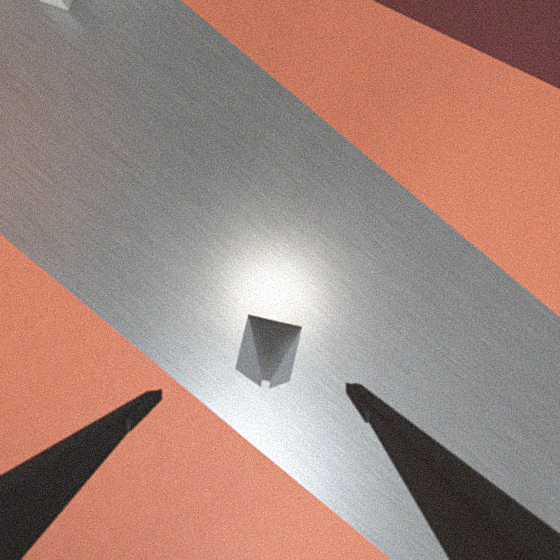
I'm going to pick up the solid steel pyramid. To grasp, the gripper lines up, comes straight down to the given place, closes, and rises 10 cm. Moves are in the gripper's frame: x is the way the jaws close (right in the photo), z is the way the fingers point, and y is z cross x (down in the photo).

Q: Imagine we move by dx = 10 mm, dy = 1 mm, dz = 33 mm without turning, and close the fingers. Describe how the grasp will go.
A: It's held firmly, and lifts cleanly.

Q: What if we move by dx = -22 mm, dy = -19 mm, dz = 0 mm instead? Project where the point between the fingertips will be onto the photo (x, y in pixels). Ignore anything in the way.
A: (202, 348)

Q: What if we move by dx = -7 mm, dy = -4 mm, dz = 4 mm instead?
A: (239, 380)

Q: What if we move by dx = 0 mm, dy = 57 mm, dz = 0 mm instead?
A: (258, 523)

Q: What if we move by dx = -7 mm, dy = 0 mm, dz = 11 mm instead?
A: (240, 382)

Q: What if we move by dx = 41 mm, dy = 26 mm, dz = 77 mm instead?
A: (321, 384)

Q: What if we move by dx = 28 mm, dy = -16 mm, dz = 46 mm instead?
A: (305, 334)

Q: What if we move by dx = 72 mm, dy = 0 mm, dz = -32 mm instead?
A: (468, 420)
